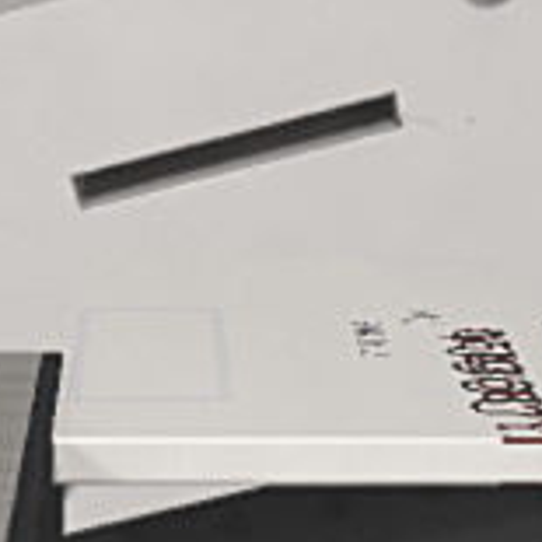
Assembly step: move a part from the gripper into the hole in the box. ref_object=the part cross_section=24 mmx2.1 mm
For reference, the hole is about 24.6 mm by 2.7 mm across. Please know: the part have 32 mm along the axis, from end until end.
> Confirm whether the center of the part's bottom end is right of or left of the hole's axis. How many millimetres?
1.7 mm right

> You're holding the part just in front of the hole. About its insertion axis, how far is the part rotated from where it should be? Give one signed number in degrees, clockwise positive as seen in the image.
+15°
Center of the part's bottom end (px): (289, 276)
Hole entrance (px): (236, 153)
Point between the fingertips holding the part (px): (312, 436)
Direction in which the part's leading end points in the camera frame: [0.00, -0.35, 0.94]
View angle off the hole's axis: 11°
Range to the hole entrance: 16.0 cm
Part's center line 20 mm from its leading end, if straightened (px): (313, 379)
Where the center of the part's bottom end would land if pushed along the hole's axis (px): (259, 146)
